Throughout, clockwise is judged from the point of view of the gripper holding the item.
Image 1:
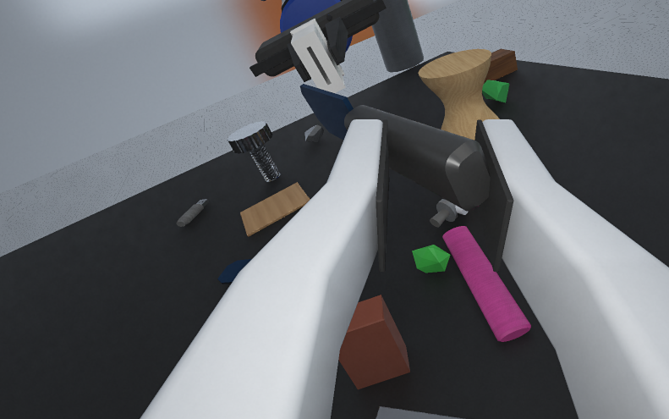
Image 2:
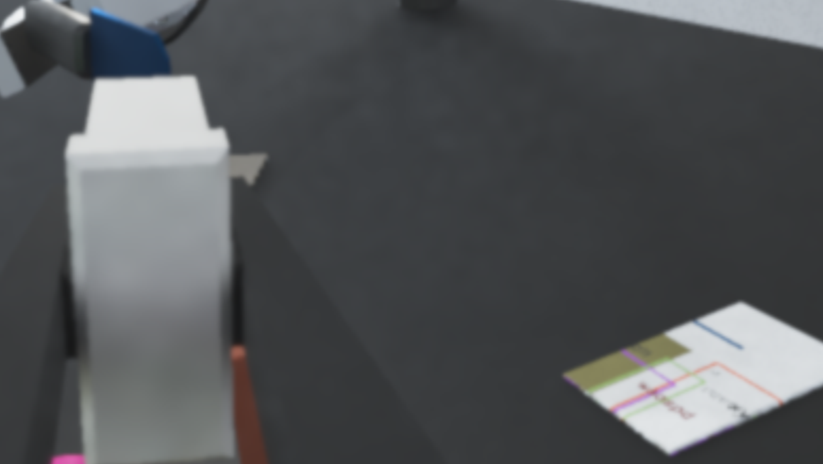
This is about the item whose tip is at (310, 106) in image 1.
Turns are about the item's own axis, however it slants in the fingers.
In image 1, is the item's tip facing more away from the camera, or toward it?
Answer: Away
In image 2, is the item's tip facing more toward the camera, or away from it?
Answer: Toward
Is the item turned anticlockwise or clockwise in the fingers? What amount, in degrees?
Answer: 28 deg anticlockwise
